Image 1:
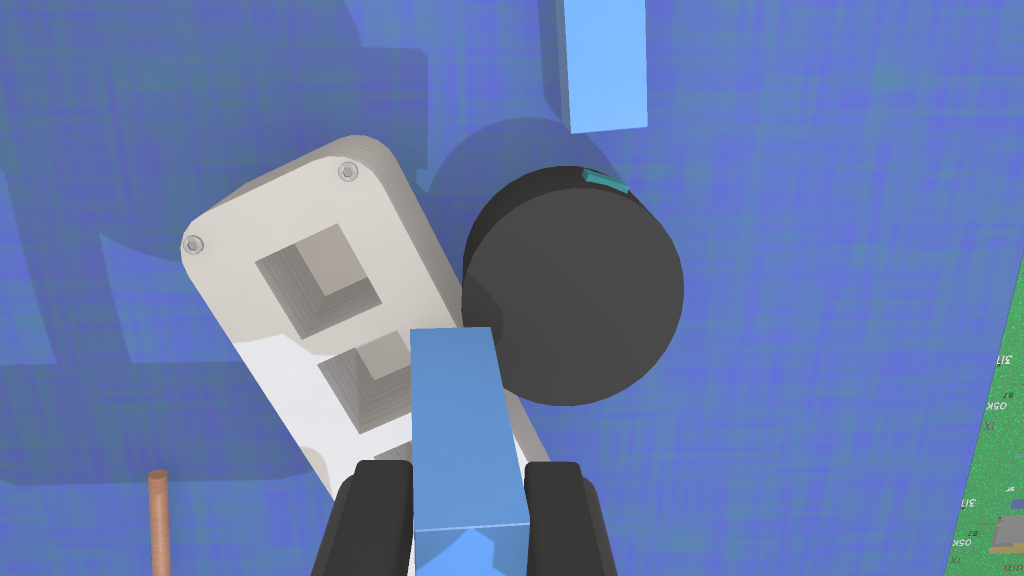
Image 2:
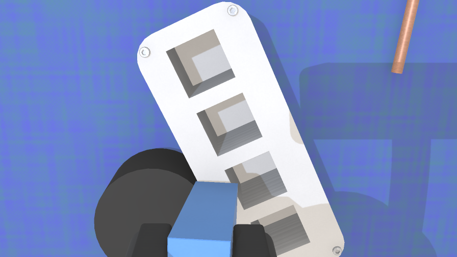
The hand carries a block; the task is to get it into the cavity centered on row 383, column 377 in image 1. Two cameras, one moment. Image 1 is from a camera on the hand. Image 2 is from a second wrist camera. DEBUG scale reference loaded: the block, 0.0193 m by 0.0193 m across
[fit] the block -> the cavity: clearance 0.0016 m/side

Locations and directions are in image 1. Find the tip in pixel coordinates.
(450, 361)
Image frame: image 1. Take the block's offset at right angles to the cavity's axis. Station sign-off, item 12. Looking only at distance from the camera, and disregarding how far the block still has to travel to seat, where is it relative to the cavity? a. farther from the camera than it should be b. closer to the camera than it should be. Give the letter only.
b
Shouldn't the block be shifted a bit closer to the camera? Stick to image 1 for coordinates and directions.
No
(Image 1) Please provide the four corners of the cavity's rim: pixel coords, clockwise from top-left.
(316, 364), (396, 328), (436, 401), (359, 434)
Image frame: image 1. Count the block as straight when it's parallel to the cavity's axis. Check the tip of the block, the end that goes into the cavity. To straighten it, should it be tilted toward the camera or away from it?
Away from it
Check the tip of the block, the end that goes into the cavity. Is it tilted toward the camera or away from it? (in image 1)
Toward the camera
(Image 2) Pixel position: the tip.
(216, 202)
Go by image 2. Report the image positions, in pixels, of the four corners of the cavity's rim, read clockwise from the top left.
(224, 170), (269, 150), (287, 191), (244, 210)
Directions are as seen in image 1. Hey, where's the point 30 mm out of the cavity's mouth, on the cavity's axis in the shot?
(361, 445)
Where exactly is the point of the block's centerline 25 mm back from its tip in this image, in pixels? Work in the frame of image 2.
(210, 222)
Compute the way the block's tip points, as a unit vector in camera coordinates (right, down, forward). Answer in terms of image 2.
[0.06, -0.14, 0.99]
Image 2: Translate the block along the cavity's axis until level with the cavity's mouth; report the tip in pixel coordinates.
(216, 197)
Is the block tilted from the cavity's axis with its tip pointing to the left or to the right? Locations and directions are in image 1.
left
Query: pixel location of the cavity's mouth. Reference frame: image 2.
(256, 181)
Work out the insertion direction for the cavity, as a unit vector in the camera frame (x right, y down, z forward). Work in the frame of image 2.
[-0.02, -0.28, 0.96]
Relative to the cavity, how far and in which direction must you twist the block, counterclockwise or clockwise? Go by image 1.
Twist it 26° counterclockwise.
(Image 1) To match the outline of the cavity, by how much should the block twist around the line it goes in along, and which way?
Anticlockwise, 26°.
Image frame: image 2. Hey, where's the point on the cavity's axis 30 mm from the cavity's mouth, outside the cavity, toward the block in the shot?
(263, 211)
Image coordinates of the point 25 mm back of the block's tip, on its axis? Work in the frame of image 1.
(456, 423)
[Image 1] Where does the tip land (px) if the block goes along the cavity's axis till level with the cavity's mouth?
(450, 352)
